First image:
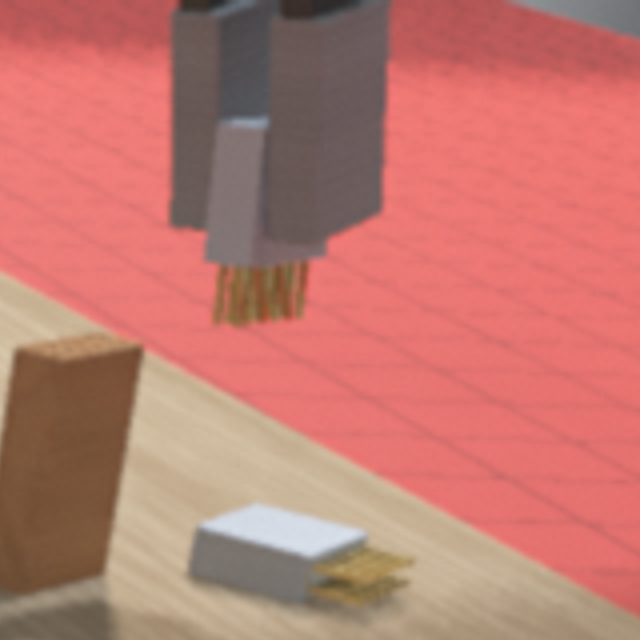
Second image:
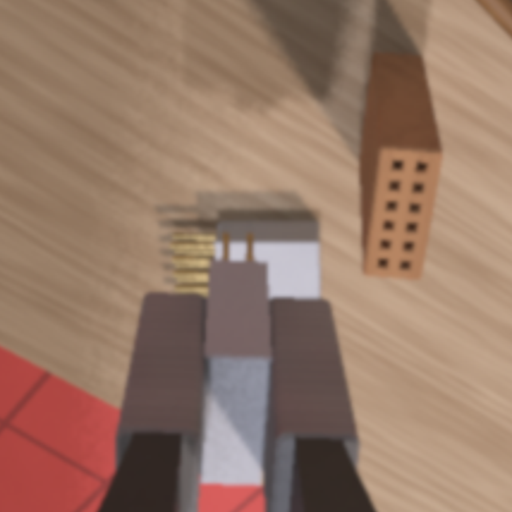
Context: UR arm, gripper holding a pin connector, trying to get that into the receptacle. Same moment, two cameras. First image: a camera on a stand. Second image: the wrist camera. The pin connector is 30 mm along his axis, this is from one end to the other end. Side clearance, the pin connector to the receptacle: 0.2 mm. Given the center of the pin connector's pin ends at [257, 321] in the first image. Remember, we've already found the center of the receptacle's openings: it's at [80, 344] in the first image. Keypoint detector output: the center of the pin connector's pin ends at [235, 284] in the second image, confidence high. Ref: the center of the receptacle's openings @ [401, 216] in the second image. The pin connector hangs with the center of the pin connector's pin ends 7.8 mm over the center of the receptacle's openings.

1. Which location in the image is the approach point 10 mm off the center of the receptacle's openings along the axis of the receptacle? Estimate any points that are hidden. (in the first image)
[91, 280]

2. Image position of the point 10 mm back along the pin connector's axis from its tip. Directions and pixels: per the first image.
[265, 255]

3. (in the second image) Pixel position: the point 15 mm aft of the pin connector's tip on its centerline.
[234, 348]

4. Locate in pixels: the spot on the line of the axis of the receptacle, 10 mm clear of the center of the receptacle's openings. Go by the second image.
[405, 252]

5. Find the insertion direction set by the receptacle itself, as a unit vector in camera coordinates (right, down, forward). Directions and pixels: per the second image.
[0.09, -0.51, 0.86]

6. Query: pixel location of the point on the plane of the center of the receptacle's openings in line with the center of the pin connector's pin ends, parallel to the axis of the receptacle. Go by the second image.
[240, 255]

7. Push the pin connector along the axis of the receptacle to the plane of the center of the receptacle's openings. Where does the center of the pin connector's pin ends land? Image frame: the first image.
[248, 372]

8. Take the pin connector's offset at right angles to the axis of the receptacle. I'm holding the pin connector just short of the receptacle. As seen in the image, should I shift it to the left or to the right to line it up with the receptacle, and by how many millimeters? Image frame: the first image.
To the left, 25.8 mm

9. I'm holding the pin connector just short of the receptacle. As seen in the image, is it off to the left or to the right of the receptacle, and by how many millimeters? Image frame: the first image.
To the right, 25.8 mm

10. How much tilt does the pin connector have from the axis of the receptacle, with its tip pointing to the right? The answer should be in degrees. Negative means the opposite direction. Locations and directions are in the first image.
4

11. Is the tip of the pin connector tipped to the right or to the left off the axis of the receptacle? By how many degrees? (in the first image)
4° right

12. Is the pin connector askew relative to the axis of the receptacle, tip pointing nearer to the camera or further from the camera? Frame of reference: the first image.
Nearer

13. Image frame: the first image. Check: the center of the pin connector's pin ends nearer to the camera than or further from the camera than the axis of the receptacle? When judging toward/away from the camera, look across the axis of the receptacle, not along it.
Nearer

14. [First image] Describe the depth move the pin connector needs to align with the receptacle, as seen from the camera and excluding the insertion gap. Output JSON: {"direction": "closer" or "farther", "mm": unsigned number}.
{"direction": "farther", "mm": 4.3}

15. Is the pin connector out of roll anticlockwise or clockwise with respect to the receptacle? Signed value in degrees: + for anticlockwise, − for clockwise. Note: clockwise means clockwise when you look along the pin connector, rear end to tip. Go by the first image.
0

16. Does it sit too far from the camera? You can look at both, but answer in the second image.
Yes.

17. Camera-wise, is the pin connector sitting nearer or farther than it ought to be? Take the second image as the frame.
farther
